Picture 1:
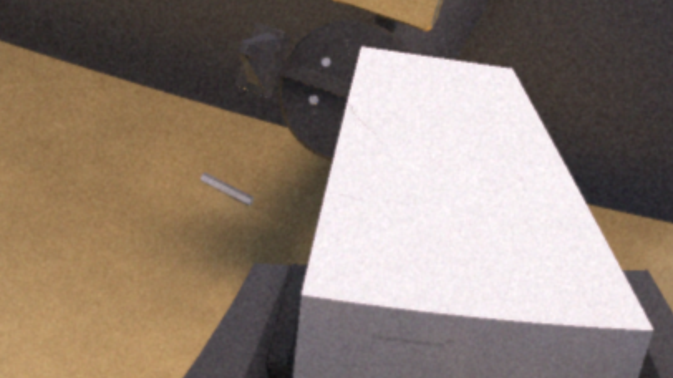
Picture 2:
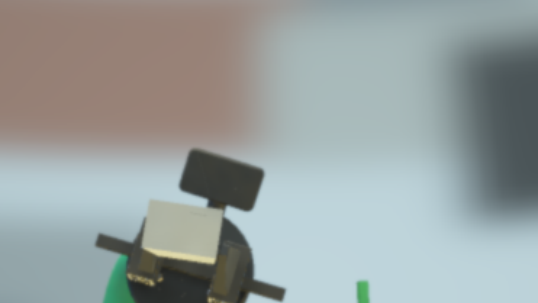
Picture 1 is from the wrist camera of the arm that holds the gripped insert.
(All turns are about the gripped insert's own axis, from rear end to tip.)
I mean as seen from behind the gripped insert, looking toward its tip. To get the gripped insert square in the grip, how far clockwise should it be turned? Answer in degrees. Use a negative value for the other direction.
-8

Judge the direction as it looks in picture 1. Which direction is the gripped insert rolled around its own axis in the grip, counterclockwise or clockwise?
Clockwise

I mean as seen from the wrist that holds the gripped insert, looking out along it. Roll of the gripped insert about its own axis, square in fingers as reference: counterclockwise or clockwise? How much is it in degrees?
Clockwise, 8 deg

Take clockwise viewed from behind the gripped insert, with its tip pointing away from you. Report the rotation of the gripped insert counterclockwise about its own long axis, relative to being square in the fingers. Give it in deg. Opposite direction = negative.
-8
